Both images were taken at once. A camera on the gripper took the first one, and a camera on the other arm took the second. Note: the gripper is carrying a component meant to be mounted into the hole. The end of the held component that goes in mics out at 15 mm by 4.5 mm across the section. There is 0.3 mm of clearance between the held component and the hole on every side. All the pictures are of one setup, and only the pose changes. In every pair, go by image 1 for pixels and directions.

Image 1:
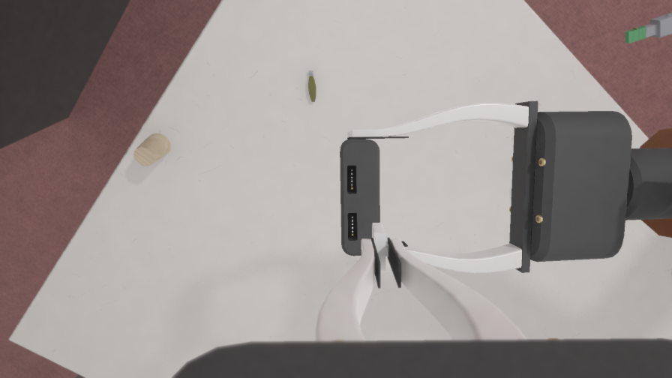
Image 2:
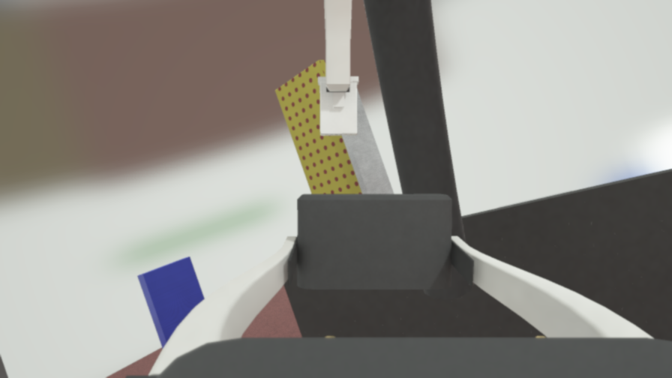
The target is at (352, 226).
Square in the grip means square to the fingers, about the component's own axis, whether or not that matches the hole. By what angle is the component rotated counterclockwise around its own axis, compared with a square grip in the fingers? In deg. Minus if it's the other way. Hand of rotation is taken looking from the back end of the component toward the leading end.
0.0
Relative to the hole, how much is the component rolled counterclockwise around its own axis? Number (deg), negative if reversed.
0.0
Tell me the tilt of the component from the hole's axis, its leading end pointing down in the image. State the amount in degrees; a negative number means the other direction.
-0.6
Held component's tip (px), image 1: (376, 237)
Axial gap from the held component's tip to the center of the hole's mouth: 24.9 mm

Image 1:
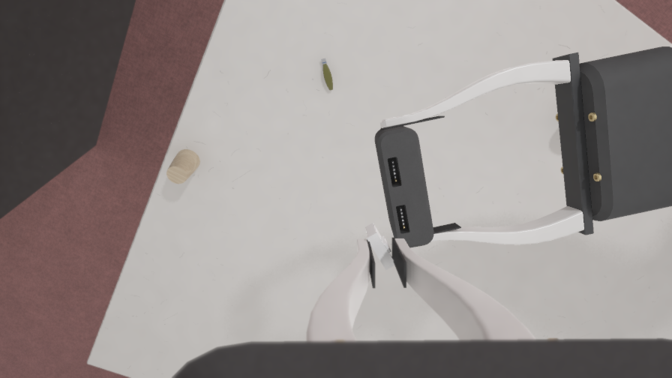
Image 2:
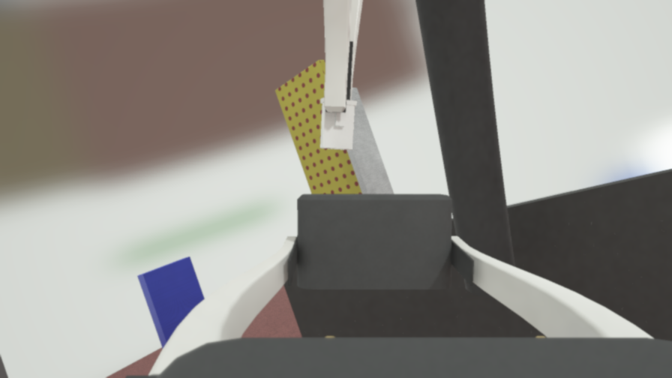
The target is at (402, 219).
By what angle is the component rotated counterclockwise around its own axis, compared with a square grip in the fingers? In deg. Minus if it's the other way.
29.9
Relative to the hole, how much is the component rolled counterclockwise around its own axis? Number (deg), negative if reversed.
19.7
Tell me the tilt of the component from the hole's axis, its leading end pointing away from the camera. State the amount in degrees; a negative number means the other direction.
2.7
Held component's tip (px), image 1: (376, 237)
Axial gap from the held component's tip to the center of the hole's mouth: 21.0 mm

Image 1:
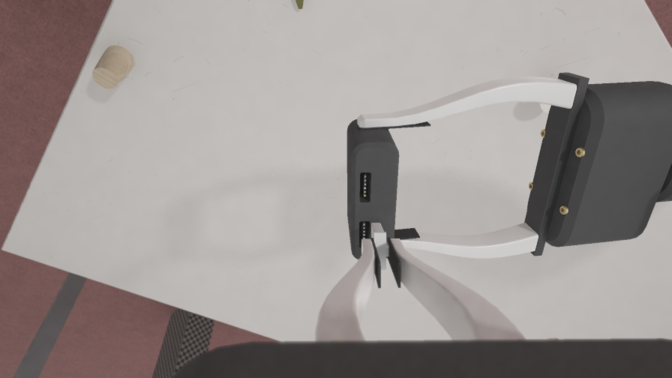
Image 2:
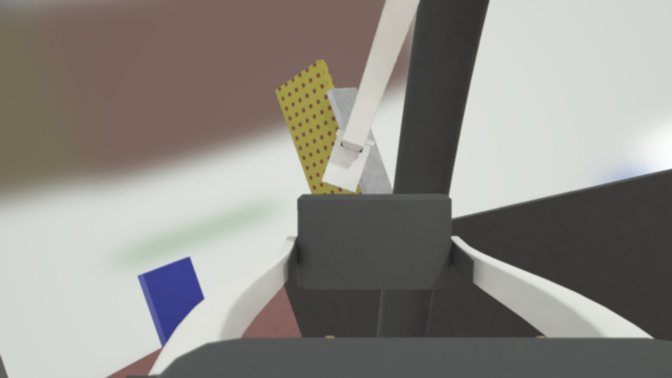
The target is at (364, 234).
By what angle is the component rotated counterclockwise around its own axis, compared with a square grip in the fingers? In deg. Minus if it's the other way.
0.0
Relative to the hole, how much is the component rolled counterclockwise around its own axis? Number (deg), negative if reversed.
0.0
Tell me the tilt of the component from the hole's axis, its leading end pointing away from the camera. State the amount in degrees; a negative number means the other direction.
19.2
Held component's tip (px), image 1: (375, 237)
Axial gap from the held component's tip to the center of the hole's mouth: 3.1 mm
